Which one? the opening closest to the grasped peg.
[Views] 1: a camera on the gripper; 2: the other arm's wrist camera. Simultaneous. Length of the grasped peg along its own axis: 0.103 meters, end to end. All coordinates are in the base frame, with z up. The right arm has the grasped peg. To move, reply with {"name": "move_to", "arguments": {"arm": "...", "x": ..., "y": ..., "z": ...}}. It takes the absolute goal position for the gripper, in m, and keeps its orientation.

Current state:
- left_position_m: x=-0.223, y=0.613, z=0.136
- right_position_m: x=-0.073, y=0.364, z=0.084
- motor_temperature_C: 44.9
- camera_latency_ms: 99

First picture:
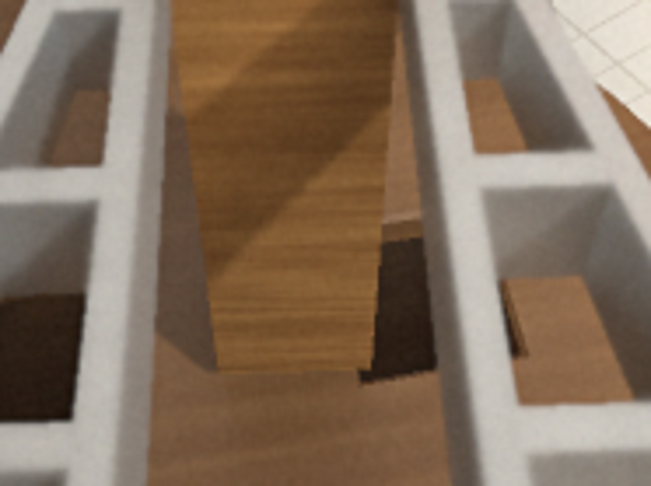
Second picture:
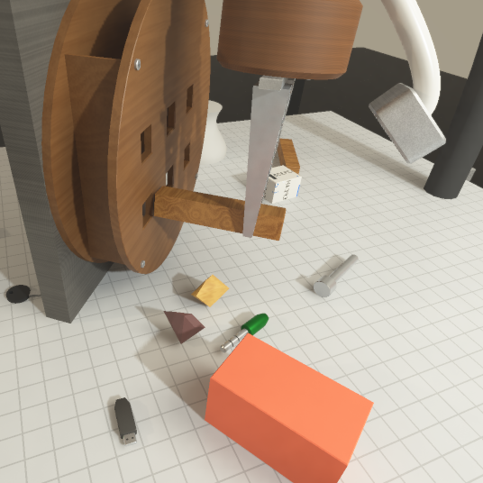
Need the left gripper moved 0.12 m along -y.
{"name": "move_to", "arguments": {"arm": "left", "x": -0.223, "y": 0.493, "z": 0.136}}
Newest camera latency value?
99 ms
